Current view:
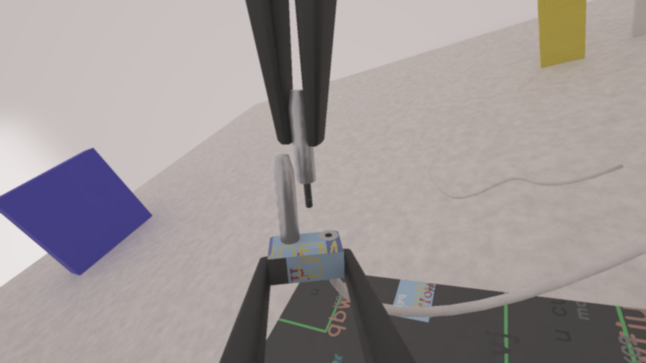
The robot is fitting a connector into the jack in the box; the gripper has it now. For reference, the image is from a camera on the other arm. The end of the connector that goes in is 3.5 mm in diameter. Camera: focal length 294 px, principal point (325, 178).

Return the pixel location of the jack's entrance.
(328, 235)

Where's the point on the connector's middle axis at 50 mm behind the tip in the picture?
(298, 100)

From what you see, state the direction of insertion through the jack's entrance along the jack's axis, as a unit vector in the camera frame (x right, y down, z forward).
[0.04, 0.93, 0.36]

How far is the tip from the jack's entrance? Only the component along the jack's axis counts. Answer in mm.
11 mm

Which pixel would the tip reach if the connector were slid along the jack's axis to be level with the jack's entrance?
(310, 227)

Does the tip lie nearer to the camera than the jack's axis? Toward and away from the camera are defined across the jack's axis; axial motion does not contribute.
no

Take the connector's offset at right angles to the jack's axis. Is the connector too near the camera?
No

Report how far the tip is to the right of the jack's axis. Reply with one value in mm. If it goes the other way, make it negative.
-8

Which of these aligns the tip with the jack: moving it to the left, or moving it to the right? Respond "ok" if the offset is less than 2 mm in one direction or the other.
right

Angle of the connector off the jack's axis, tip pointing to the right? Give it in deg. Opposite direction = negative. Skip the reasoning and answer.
2

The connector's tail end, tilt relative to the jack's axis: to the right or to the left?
left

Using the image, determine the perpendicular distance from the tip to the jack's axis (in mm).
11 mm
